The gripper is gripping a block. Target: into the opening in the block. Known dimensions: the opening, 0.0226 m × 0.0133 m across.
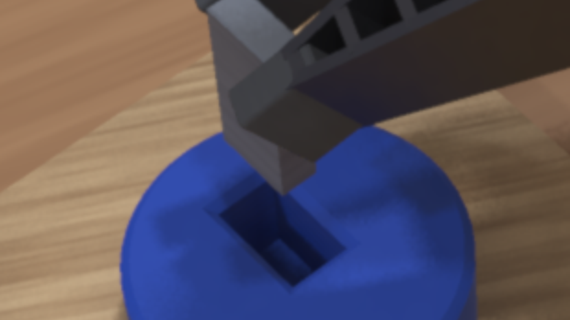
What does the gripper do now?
It's lined up and straight, so slide it straight in.

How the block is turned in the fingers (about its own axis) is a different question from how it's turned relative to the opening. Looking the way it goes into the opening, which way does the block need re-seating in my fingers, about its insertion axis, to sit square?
Clockwise

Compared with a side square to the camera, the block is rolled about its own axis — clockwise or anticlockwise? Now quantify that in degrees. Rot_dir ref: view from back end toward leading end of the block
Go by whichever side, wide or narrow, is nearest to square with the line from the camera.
34 degrees anticlockwise
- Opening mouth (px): (281,225)
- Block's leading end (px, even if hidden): (270,157)
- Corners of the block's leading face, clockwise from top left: (227,141), (256,121), (312,174), (283,194)
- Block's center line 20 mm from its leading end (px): (262,90)
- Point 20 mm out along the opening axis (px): (273,163)
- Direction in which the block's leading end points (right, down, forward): [-0.01, 0.59, 0.81]
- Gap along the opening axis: 22.4 mm
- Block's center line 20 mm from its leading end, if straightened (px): (261,90)
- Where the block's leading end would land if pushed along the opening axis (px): (278,227)
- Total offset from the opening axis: 0.7 mm
